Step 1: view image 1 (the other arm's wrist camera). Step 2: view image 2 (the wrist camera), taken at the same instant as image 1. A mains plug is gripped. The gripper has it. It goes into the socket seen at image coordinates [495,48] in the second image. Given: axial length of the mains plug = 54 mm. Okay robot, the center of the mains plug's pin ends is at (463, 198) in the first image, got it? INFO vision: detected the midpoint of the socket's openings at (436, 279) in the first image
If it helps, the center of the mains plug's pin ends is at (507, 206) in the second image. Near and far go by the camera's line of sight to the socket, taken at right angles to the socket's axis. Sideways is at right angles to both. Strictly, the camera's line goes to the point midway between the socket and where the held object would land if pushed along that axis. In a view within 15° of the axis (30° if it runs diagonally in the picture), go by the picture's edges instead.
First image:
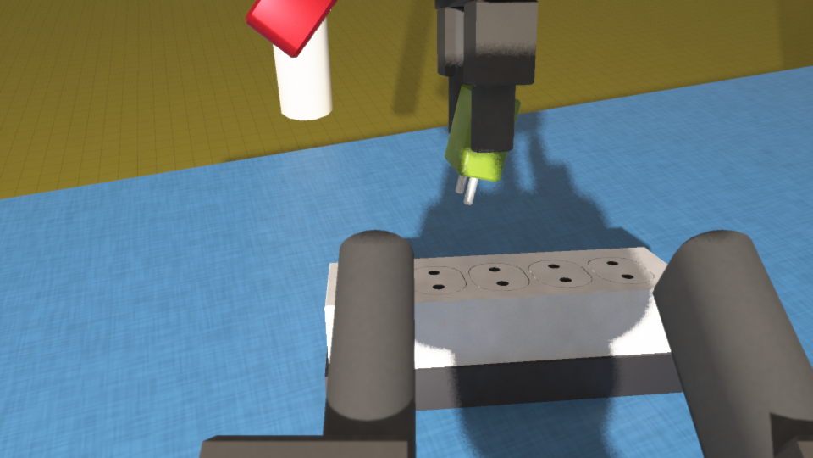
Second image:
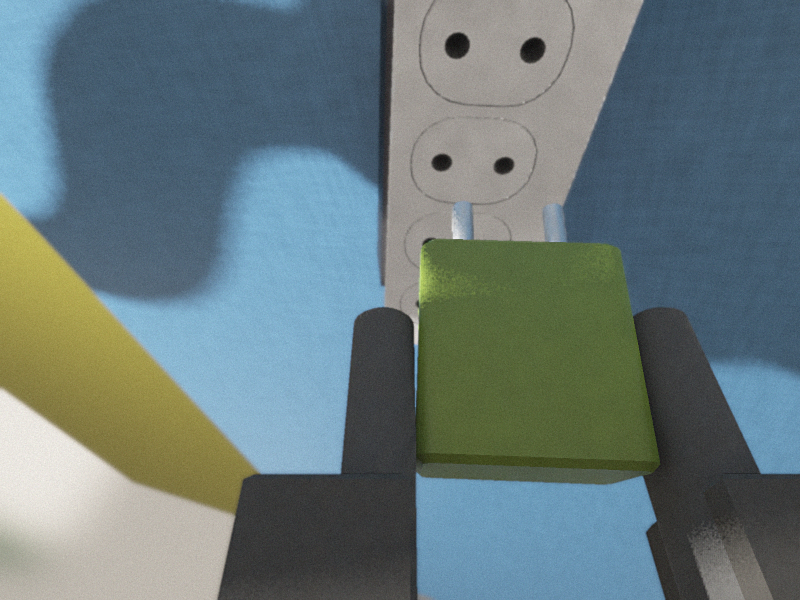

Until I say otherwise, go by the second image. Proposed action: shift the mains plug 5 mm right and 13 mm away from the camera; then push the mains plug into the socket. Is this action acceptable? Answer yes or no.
No. That move goes the wrong way. Swing the mains plug's rear end 7° right and 12° towards the camera, pivoting on its tip. Twist it 3° clockwise, as seen from its rear end. Shift the mains plug 5 mm right and 13 mm towards the camera. Then slide it straight in.
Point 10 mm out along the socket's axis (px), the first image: (436, 262)
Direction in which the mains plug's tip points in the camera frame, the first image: [-0.21, 0.93, 0.31]
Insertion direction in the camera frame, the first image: [0.02, 0.95, 0.32]
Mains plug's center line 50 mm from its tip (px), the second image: (523, 447)
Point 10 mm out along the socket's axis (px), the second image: (500, 66)
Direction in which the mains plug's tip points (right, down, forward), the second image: [0.04, -0.90, 0.44]
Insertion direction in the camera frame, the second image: [0.00, -0.77, 0.63]
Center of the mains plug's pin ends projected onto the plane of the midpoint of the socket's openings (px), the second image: (485, 102)
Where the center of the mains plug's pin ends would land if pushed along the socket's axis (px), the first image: (462, 277)
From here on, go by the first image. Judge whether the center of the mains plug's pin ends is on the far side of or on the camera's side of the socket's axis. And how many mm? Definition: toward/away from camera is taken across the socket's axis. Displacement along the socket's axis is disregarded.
Far side, 2 mm
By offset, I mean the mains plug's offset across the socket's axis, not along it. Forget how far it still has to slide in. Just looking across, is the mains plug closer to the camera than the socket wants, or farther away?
farther away
